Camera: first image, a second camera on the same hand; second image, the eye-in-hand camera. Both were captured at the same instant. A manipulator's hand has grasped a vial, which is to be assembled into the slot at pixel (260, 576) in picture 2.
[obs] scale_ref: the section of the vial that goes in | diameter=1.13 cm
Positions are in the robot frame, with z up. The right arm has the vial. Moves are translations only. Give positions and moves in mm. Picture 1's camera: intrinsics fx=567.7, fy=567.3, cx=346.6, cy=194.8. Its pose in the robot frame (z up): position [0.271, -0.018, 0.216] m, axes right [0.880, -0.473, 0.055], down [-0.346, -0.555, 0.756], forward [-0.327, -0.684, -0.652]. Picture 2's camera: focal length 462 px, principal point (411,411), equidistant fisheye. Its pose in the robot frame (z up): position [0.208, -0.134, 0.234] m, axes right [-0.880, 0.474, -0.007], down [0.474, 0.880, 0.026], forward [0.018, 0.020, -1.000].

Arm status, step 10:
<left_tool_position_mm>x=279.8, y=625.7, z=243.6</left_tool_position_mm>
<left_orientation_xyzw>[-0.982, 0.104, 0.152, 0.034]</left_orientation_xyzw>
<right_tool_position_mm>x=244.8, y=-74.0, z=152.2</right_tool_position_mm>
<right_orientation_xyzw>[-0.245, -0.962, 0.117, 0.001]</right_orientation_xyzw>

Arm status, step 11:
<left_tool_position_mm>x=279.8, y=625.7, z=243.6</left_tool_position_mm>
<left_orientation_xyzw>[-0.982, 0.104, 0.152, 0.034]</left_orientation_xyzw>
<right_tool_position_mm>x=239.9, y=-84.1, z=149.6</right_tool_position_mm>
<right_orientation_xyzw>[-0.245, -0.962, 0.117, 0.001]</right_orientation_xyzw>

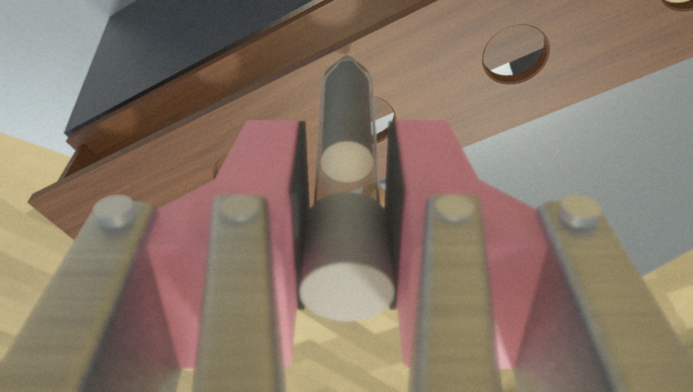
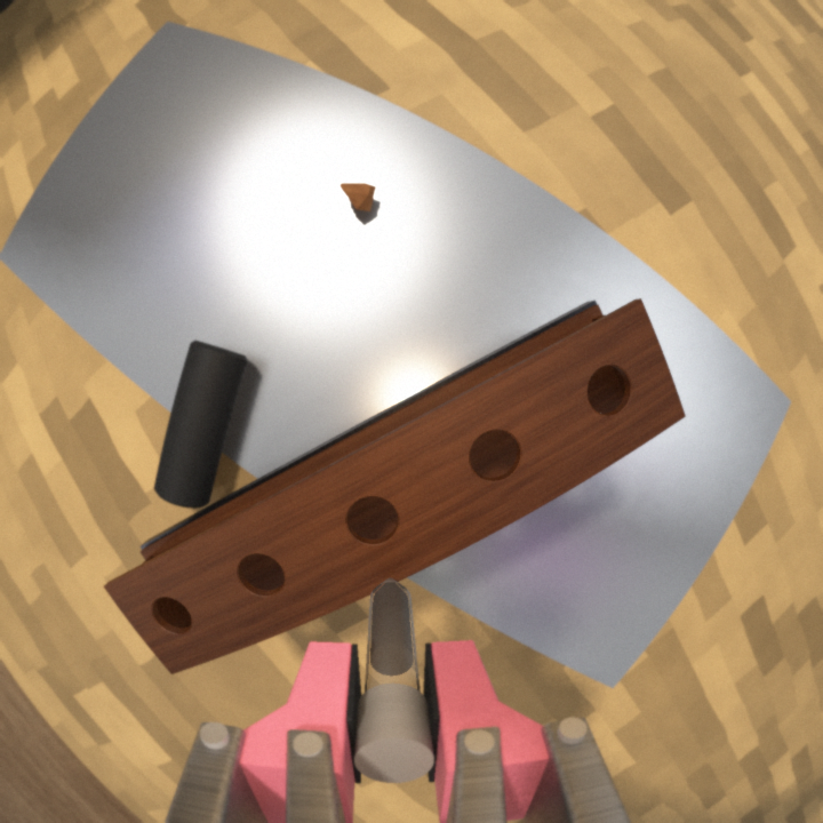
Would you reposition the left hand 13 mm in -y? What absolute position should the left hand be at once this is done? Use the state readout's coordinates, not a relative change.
x=279.8, y=612.7, z=243.6
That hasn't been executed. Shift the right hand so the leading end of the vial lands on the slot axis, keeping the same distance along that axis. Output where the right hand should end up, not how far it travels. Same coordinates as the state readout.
x=274.5, y=-102.4, z=152.2
